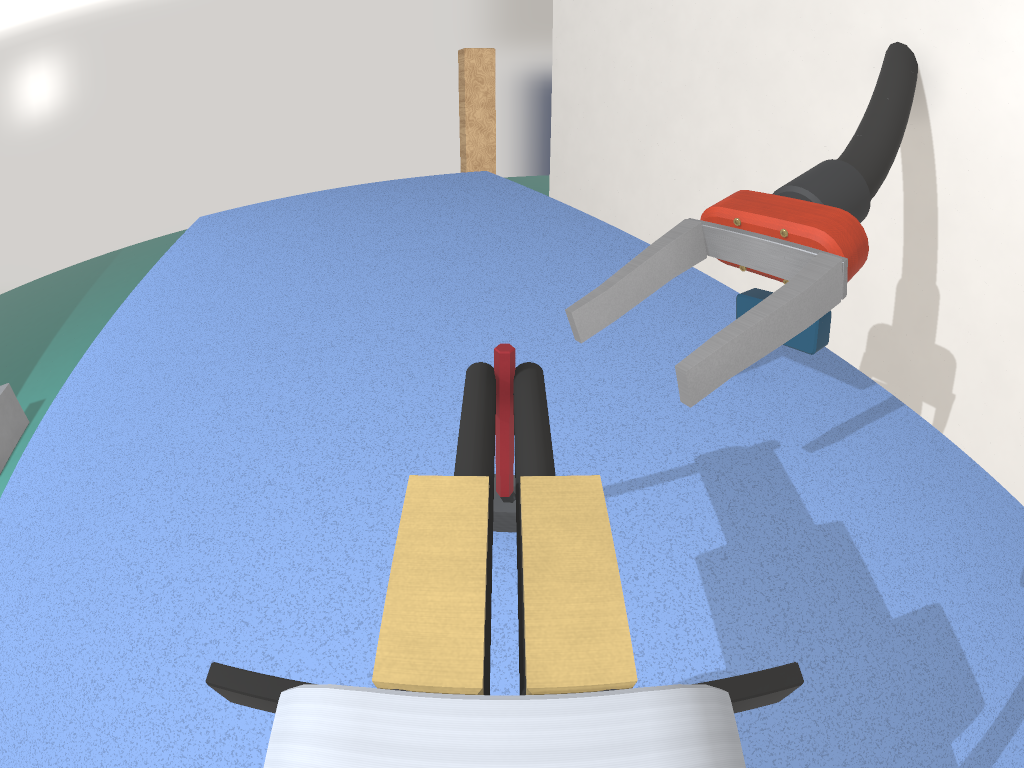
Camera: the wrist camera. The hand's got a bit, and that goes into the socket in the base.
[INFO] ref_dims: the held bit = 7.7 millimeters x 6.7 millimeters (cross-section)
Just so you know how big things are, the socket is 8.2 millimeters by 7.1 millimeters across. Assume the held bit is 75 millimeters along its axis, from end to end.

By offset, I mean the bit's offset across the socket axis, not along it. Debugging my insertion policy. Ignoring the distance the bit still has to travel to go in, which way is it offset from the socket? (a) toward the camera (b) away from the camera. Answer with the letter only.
b
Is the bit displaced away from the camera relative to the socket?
Yes
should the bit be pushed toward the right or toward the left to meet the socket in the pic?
toward the right
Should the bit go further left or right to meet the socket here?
right
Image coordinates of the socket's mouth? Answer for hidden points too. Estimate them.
(508, 496)
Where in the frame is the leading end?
(504, 492)
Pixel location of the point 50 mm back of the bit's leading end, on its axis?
(504, 404)
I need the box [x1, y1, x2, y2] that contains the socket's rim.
[500, 491, 517, 502]
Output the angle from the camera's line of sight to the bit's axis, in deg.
42°
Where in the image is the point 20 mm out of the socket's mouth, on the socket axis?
(508, 465)
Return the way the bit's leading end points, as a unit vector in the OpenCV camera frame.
[0.00, 0.82, 0.57]
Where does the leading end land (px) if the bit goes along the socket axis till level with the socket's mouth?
(504, 494)
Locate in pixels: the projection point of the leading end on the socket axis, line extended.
(508, 494)
